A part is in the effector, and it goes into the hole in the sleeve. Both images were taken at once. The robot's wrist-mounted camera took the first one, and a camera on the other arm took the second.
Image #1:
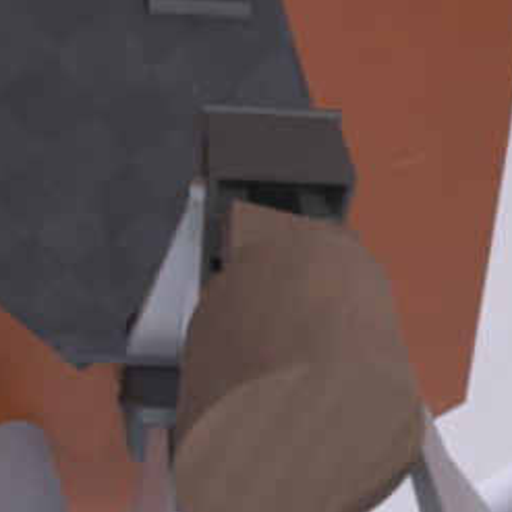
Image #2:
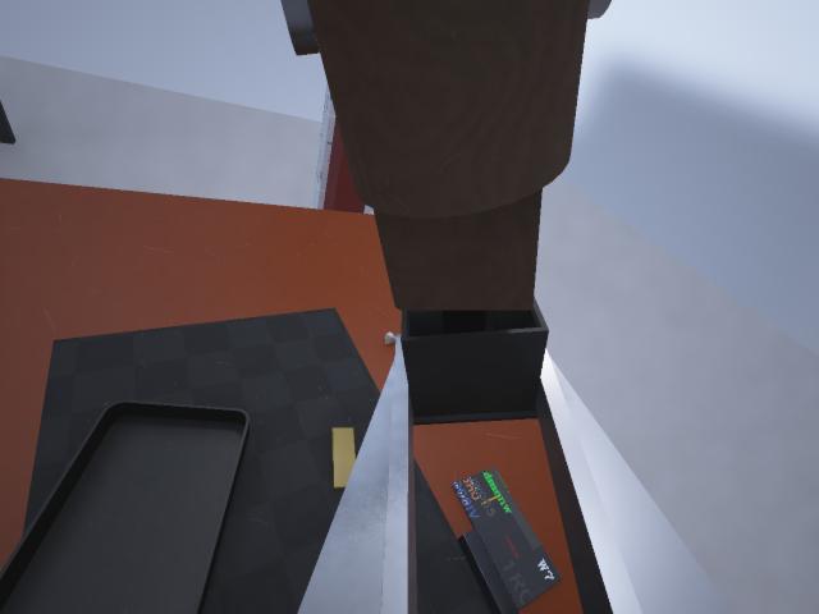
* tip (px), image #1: (274, 264)
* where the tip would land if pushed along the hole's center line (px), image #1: (271, 247)
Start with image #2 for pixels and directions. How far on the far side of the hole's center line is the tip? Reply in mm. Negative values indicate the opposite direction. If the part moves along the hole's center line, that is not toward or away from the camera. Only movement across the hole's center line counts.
-2.2
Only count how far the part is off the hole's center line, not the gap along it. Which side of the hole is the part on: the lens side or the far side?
the lens side
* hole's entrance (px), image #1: (273, 239)
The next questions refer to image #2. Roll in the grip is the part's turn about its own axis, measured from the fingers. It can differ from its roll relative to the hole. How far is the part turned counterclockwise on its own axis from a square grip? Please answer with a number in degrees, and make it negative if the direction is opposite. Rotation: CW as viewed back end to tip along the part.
-19.7
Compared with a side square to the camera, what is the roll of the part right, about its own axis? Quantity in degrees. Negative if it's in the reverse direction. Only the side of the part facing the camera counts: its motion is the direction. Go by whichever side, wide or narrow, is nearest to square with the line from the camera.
-6.3
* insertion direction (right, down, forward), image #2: [0.11, 0.77, 0.63]
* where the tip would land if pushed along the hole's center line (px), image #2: (466, 298)
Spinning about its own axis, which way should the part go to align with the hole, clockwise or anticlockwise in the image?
It should go anticlockwise.
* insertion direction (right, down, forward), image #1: [-0.02, -0.77, 0.64]
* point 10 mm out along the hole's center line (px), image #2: (465, 260)
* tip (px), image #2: (466, 275)
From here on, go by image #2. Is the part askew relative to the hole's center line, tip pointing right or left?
right
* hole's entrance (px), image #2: (465, 293)
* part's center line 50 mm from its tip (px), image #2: (450, 18)
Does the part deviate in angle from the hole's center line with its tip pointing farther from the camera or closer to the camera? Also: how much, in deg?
0.0°
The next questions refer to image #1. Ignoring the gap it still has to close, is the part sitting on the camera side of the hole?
No
